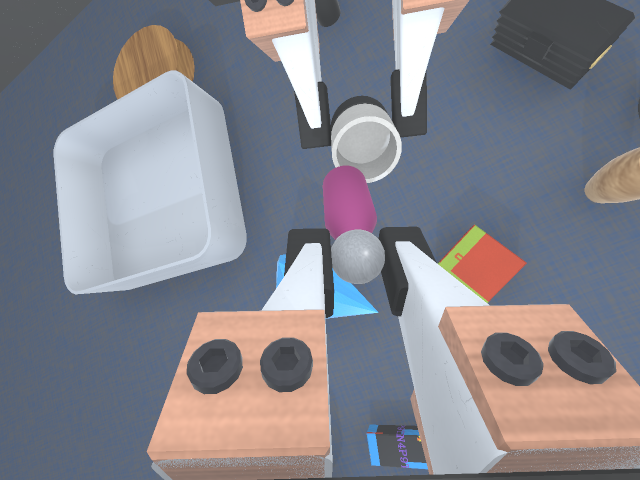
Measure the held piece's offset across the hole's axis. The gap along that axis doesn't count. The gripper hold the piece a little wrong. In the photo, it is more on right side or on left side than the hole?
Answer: Left side
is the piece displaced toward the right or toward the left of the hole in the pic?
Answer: toward the left
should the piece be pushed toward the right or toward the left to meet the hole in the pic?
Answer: toward the right
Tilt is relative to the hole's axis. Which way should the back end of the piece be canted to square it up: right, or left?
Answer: It should be canted left.
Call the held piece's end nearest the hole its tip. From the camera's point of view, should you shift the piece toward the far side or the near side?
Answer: The near side
